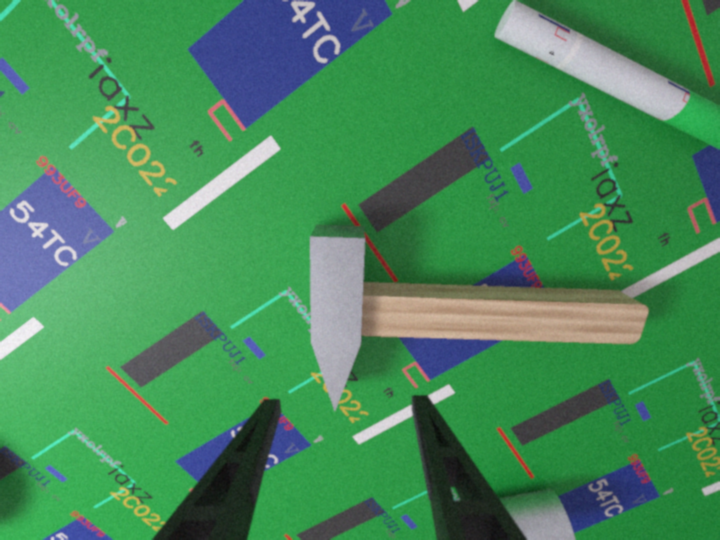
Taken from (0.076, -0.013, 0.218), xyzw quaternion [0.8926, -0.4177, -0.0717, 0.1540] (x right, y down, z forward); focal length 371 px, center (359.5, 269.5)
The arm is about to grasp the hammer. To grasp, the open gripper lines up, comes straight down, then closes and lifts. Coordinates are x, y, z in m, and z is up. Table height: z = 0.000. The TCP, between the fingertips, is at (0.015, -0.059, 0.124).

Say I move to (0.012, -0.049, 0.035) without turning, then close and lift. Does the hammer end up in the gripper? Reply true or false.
false
